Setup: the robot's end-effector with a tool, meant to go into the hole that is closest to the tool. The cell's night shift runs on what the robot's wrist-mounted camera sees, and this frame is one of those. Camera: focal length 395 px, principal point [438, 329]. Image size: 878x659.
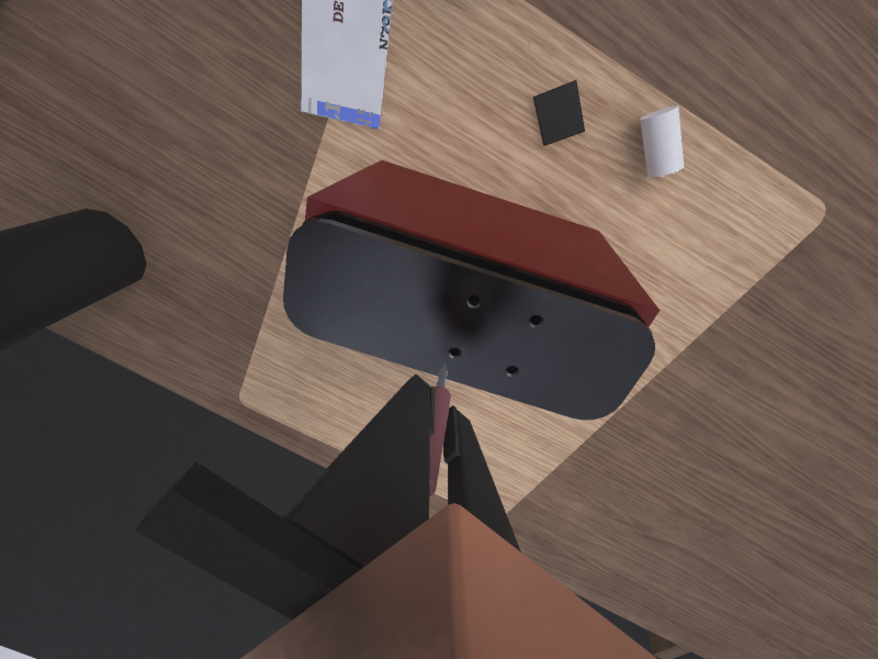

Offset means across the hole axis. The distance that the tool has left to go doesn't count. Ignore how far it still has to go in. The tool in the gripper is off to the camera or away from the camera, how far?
Away from the camera, 4 mm.
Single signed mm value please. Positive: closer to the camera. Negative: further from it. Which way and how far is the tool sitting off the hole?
-4
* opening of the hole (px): [454, 353]
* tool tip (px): [444, 364]
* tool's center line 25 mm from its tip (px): [436, 405]
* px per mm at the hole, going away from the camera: 2.1
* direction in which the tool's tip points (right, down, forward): [0.13, -0.49, 0.86]
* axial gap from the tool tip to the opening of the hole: 3 mm
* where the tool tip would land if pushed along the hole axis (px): [445, 360]
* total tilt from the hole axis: 0°
